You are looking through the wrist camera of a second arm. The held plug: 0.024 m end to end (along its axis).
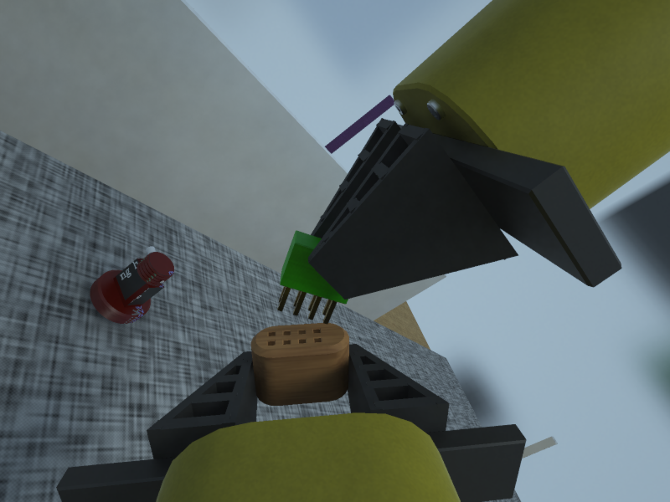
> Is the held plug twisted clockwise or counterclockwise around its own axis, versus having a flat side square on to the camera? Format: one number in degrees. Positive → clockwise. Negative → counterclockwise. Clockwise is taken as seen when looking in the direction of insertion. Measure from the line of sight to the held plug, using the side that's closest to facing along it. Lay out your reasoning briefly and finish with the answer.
Across its leading end, its midline runs from (278,305) to (327,318)
Square to the camera, that would run from (278,302) to (326,321)
So it's rolled about 11° counterclockwise
Answer: -11

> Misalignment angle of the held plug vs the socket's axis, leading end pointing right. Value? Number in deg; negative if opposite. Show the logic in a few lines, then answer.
Leading end at (302,312)
10 mm back along its center line: (313,286)
If it were straight, that would be at (301,284)
The difference has a component of 11.3 px right
At about 3.17 px/mm, that's 11.3 / 3.17 = 3.6 mm
Its back end leans asin(3.6 / 10) = 21° that way, so its leading end points left
Answer: -21

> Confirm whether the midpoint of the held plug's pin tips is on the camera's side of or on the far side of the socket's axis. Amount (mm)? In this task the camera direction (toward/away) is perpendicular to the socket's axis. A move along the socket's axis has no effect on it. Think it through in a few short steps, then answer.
Leading end at (302,312), socket at (294,336)
Gap along the axis ≈ 9.3 mm
Pushed straight in, it lands at (303,335)
Its miss has a component of 0.1 px away from the camera
Scale that way ≈ 1.79 px/mm
Offset = 0.1 / 1.79 = 0.1 mm
Answer: Far side, 0.1 mm

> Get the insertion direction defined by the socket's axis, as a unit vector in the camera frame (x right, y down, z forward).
[0.00, 0.92, 0.39]

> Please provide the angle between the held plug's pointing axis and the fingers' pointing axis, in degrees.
29°

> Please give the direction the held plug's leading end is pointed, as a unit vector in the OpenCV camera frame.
[-0.35, 0.88, 0.33]
